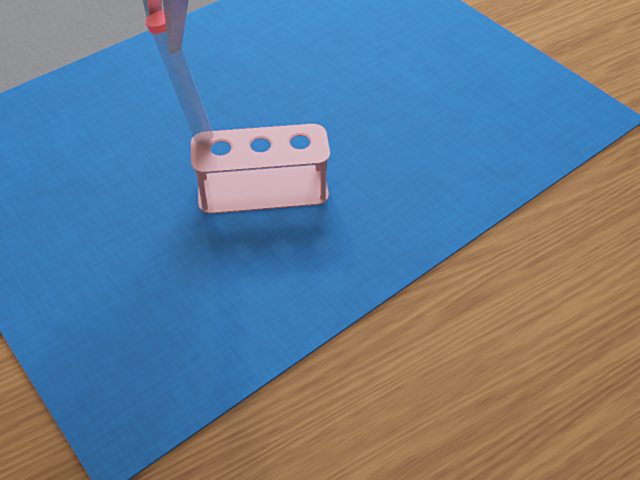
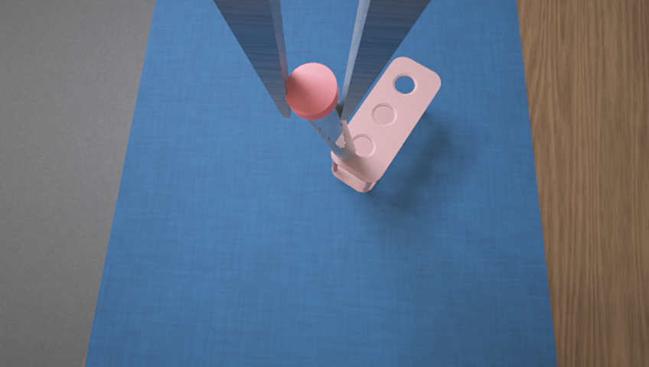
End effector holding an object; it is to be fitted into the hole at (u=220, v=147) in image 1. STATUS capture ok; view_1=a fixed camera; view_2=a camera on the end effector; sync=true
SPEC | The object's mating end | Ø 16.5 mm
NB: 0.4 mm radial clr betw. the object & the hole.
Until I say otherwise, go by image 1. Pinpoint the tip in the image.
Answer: [204, 138]
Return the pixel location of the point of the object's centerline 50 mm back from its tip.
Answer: [185, 89]
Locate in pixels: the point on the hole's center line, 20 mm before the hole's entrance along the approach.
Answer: [218, 129]
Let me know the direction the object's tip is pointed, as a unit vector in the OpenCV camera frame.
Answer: [0.17, 0.65, 0.74]
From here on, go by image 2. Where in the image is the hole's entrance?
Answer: [362, 145]
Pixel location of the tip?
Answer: [345, 151]
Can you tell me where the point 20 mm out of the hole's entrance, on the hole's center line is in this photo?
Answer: [365, 136]
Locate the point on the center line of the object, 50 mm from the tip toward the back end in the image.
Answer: [336, 134]
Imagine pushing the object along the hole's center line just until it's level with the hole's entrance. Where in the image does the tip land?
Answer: [345, 153]
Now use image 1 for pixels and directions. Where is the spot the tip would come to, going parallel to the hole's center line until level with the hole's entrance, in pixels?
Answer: [204, 141]
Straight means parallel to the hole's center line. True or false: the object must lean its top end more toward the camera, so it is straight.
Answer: True
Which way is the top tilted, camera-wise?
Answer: Away from the camera.
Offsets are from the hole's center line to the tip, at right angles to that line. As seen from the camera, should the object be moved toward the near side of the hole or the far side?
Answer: near
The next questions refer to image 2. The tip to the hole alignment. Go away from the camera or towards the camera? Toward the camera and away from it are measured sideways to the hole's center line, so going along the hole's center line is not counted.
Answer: Away
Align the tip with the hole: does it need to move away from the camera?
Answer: Yes
